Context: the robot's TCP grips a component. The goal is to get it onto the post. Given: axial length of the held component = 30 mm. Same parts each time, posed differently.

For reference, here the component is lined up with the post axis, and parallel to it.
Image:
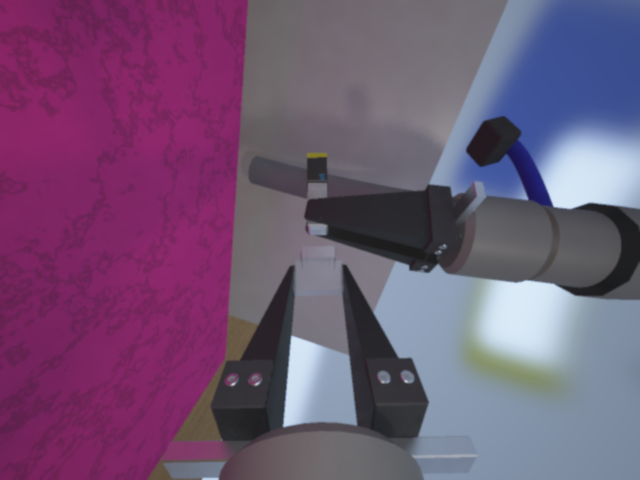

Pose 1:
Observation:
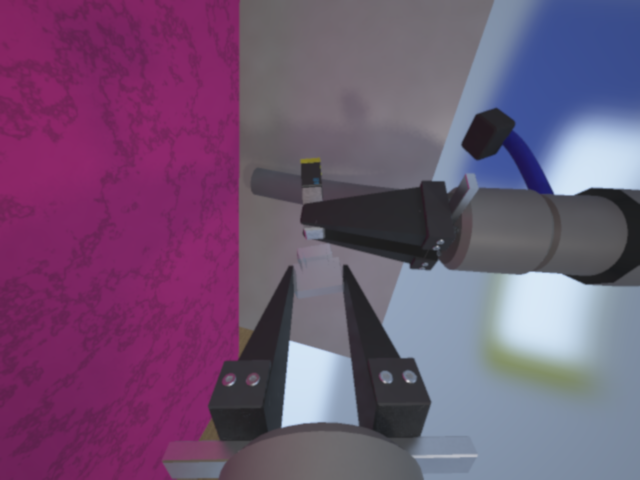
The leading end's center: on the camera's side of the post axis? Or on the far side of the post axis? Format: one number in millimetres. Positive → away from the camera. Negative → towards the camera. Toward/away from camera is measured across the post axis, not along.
0.1
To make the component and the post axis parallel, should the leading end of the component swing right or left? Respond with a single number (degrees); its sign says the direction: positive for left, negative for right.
-3
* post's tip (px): (314, 234)
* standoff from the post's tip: 17.5 mm

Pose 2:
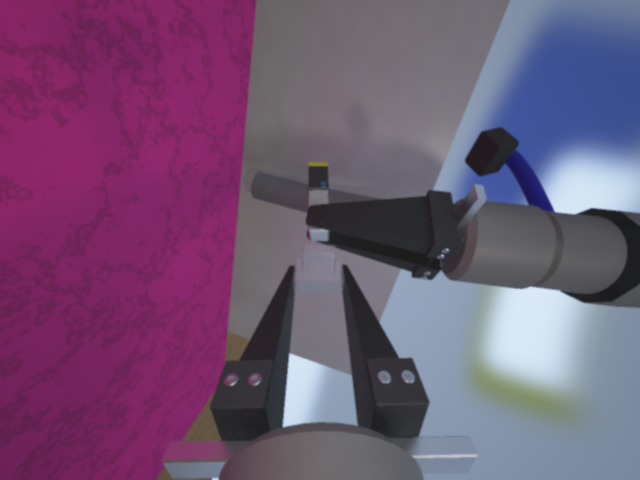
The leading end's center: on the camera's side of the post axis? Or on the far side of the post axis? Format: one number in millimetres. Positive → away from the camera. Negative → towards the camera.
5.1
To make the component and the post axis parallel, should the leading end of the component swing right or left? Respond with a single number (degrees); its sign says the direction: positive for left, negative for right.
1
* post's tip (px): (319, 236)
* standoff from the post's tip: 15.3 mm
